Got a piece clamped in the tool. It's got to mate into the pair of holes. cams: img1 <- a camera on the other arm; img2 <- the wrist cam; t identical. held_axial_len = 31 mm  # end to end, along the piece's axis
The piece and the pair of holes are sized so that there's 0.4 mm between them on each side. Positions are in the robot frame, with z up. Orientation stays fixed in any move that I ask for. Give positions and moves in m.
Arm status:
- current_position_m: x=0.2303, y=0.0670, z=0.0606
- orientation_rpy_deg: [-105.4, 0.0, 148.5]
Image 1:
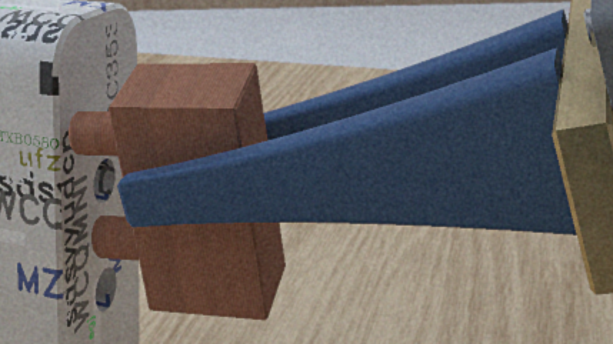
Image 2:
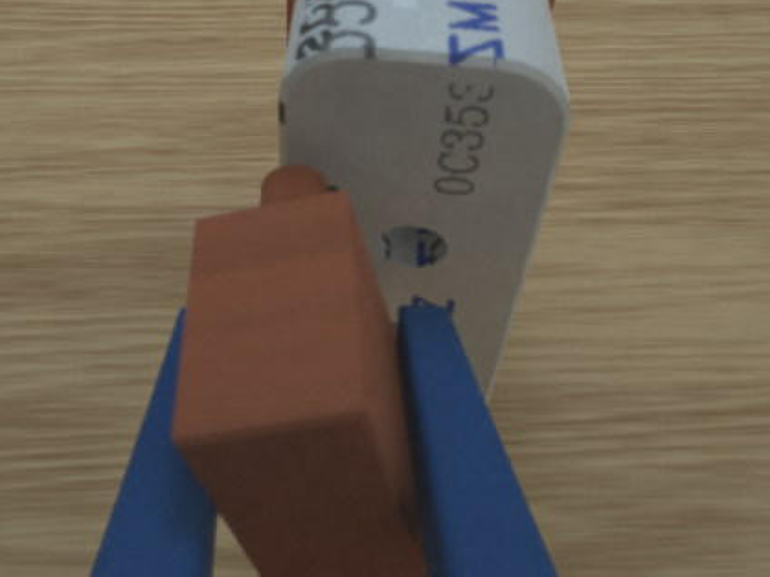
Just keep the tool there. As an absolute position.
x=0.2303, y=0.0670, z=0.0606
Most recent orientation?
[-105.4, 0.0, 148.5]
